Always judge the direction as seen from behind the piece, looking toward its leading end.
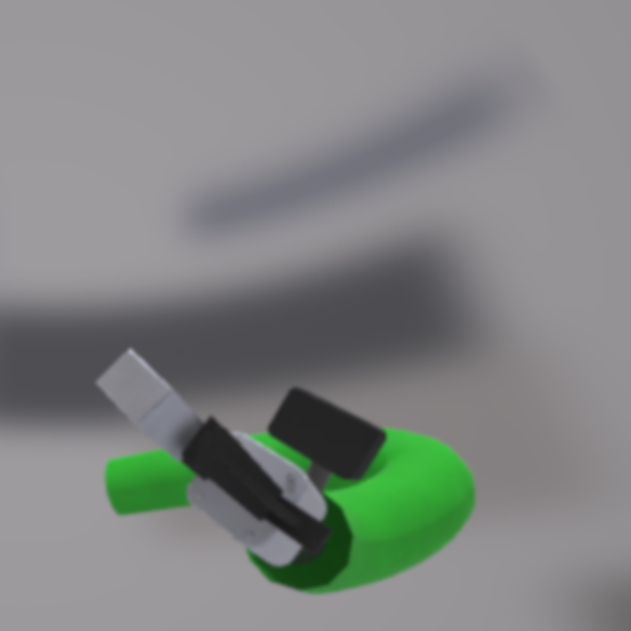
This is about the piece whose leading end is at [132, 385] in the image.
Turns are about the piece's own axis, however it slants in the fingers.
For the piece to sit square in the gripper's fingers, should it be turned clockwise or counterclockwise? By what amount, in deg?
10.5 deg clockwise

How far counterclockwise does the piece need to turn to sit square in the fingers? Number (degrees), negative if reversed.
-10.5
